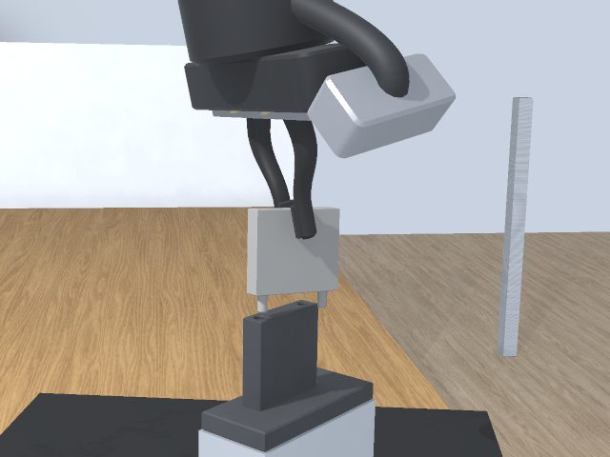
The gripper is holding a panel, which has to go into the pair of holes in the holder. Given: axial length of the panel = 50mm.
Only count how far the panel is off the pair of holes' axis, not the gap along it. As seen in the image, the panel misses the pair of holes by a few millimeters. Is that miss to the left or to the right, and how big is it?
To the right, 5.4 mm
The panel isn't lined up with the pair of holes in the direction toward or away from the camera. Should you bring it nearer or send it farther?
Farther
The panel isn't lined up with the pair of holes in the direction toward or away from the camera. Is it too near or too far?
Too near
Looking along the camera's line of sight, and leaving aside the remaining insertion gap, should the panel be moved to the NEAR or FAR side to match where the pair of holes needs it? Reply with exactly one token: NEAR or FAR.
FAR
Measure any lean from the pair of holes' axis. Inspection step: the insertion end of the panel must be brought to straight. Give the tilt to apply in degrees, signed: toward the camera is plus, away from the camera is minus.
-6°
